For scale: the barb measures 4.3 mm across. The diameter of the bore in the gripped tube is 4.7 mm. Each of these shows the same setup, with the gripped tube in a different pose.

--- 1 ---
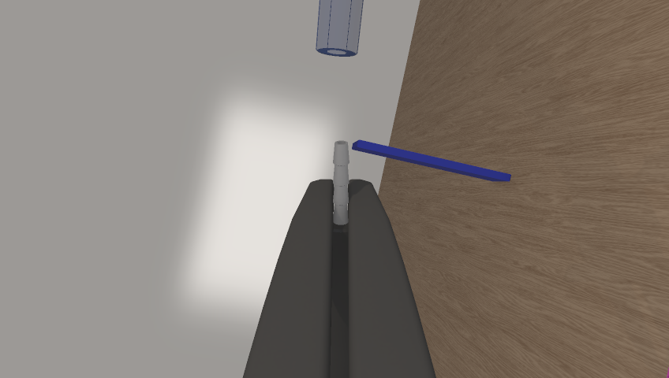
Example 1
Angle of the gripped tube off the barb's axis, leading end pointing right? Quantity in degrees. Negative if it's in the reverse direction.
-5.3
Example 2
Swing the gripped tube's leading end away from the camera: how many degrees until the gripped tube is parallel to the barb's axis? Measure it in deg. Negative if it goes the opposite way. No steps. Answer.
-1.4

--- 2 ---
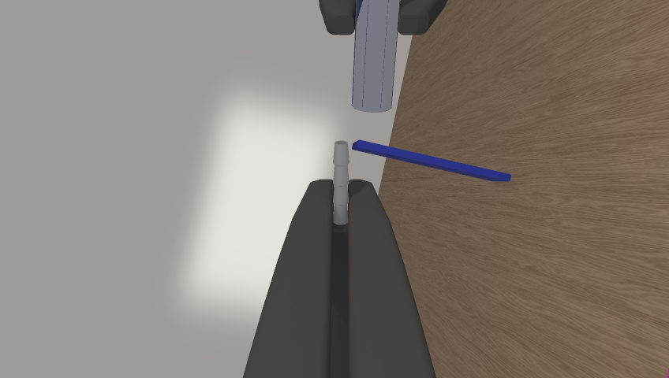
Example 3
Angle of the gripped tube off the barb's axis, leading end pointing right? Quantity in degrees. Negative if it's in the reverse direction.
-1.6
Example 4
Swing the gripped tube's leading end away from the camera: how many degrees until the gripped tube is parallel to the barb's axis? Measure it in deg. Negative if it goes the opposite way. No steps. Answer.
0.3

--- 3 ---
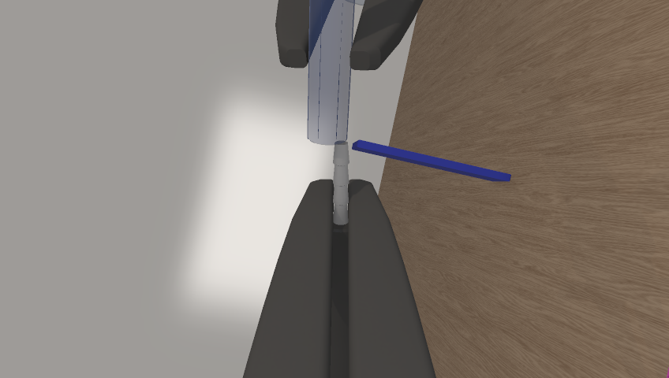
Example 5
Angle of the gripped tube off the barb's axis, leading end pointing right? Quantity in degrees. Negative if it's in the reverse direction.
-2.3
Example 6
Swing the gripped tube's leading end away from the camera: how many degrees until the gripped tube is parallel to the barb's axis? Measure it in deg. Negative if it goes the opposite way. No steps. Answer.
-0.6

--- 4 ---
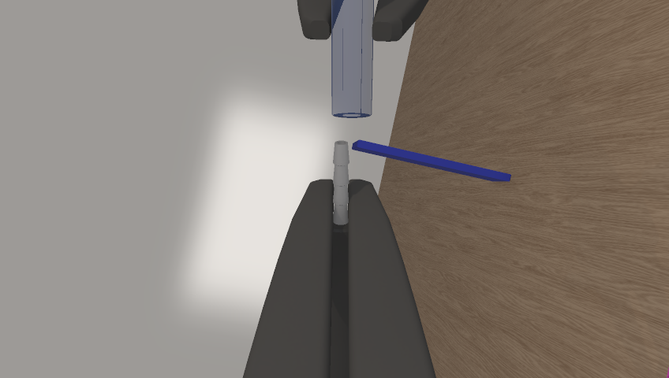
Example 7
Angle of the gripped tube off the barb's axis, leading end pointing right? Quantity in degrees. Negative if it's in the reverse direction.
0.4
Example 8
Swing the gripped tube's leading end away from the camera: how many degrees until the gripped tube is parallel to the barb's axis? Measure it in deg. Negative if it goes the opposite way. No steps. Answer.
8.9
